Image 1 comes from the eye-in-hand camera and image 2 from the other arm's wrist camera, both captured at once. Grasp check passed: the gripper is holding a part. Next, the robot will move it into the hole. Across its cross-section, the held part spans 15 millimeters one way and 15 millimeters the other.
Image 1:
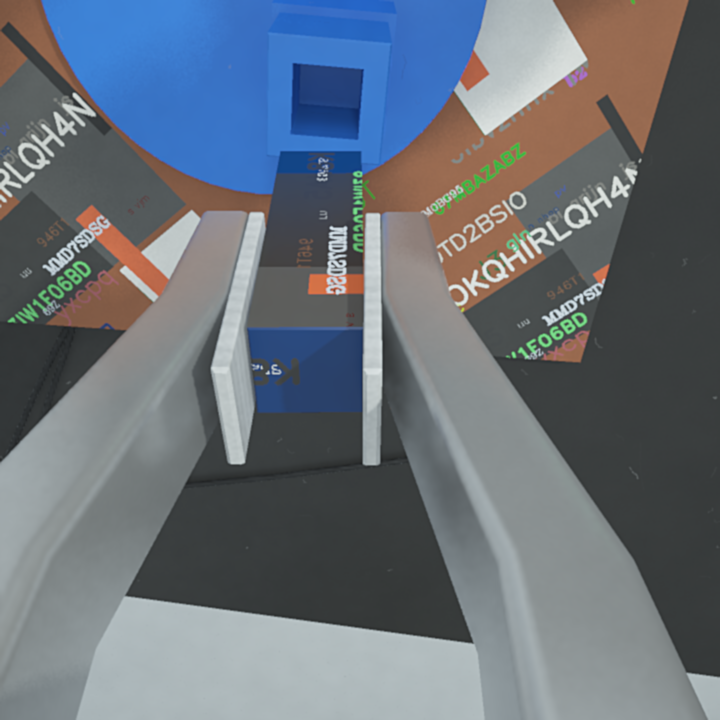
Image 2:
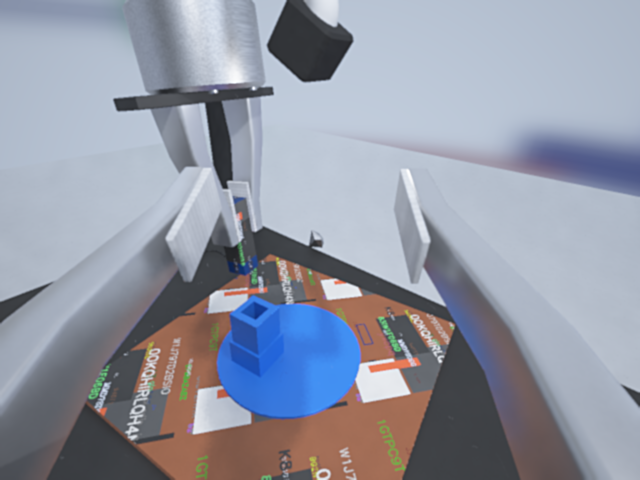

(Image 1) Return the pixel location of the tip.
[322, 187]
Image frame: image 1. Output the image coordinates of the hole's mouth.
[326, 102]
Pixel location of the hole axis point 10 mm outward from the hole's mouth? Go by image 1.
[324, 114]
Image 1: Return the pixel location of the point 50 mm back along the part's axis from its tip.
[309, 351]
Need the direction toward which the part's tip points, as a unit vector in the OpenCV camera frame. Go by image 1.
[0.00, -0.64, 0.77]
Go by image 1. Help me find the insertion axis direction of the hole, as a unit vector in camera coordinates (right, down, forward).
[0.00, -0.55, 0.83]
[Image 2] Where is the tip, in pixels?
[243, 269]
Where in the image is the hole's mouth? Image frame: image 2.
[254, 310]
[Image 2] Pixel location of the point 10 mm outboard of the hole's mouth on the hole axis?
[253, 300]
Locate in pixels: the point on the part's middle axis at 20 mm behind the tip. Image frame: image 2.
[239, 245]
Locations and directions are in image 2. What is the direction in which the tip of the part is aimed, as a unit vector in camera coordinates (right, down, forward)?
[0.06, 0.90, 0.44]
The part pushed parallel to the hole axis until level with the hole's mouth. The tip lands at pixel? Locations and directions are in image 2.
[247, 308]
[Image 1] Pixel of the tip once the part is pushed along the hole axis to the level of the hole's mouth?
[329, 130]
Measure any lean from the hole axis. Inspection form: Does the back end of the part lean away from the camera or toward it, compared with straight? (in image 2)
The back end leans 4° away from the camera.
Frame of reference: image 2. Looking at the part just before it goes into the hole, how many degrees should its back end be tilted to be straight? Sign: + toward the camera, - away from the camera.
+4°
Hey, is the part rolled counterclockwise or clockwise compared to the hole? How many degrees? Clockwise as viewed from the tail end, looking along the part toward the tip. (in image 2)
counterclockwise, 5°
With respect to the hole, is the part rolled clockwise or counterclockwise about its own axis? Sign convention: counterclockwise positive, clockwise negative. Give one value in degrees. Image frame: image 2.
5
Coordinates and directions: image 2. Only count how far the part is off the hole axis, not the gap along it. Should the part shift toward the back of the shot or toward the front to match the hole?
Toward the front
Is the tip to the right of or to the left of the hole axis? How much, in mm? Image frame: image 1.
right, 1.7 mm
